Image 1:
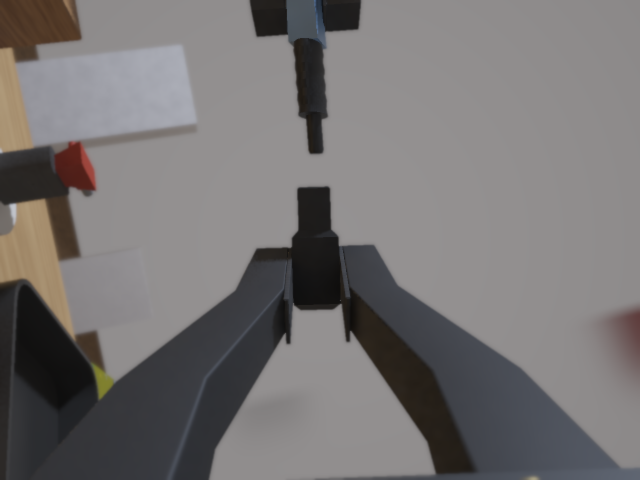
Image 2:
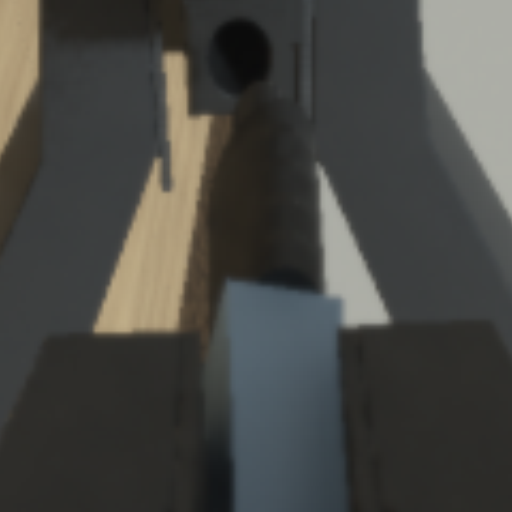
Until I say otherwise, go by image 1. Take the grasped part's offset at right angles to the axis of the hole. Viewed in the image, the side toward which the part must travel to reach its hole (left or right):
Left
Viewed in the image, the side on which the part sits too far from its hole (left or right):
Right
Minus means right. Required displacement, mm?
1 mm
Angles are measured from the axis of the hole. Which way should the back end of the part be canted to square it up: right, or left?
It should be canted right.
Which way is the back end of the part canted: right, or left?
It's canted left.
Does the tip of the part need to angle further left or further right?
Further left
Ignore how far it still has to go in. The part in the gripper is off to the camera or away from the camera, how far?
Away from the camera, 1 mm.
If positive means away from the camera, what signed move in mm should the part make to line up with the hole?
-1 mm
